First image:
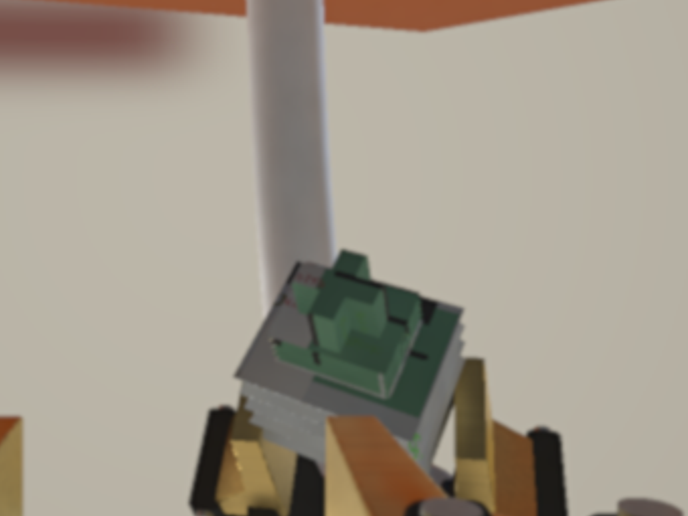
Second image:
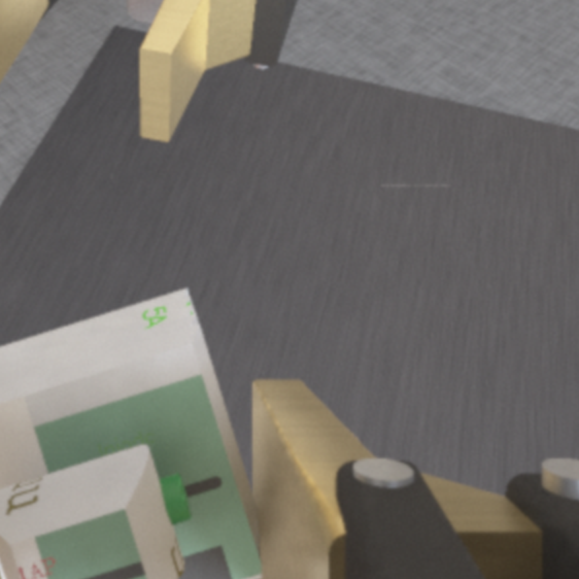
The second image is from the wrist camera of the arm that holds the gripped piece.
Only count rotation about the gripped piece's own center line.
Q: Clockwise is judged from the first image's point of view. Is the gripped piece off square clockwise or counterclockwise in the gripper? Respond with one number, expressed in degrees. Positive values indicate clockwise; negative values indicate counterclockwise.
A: 17
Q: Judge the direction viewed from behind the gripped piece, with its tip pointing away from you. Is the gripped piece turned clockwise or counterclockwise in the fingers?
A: counterclockwise
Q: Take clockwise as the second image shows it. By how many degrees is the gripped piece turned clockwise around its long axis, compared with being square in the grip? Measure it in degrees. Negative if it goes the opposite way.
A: -17
